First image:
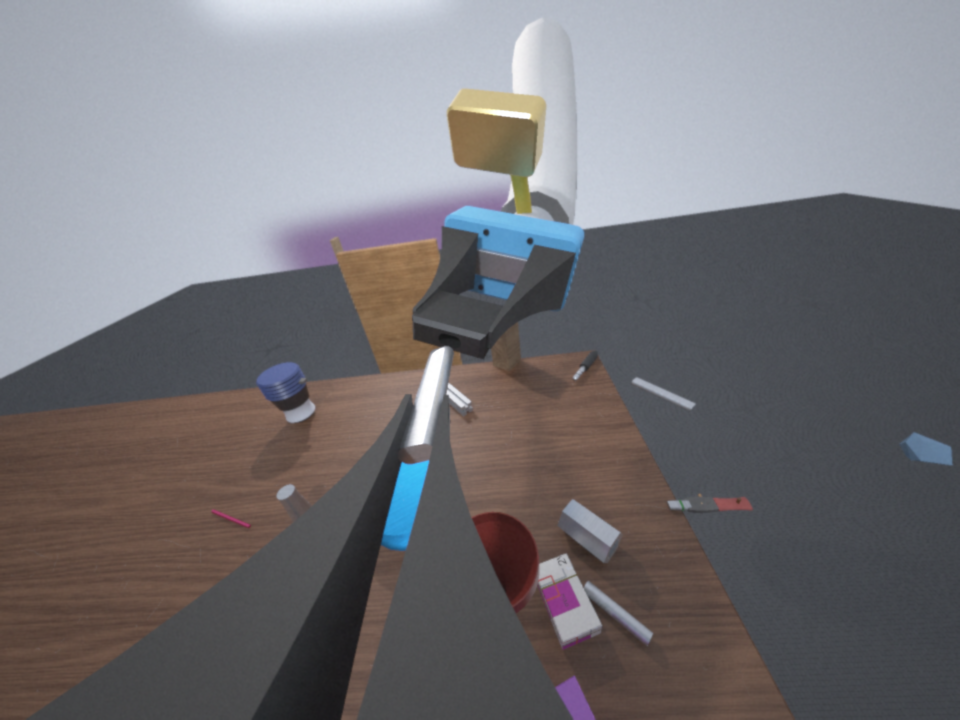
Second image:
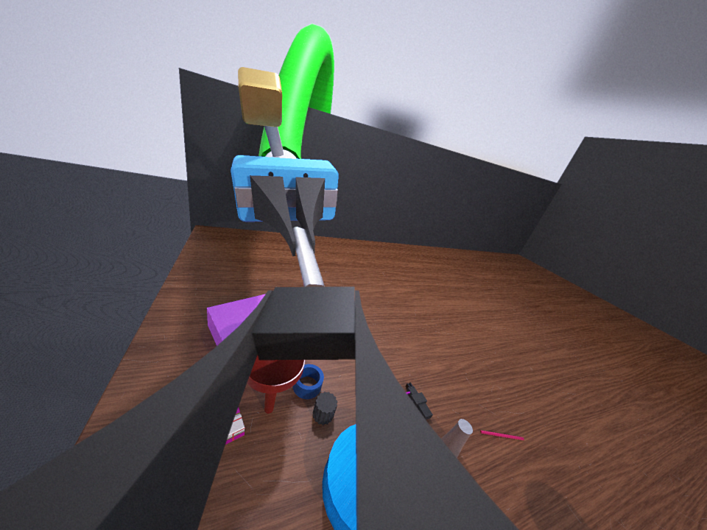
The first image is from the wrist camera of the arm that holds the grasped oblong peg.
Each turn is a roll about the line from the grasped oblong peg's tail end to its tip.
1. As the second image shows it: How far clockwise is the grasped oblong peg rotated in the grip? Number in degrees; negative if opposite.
19
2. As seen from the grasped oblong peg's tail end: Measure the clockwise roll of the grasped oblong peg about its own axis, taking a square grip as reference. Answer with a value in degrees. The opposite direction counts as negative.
-19
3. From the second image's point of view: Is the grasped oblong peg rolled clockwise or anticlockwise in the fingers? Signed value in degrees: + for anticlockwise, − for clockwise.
-19
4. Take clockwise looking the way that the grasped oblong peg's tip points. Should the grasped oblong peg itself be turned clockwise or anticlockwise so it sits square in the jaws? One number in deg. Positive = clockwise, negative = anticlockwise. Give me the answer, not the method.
19
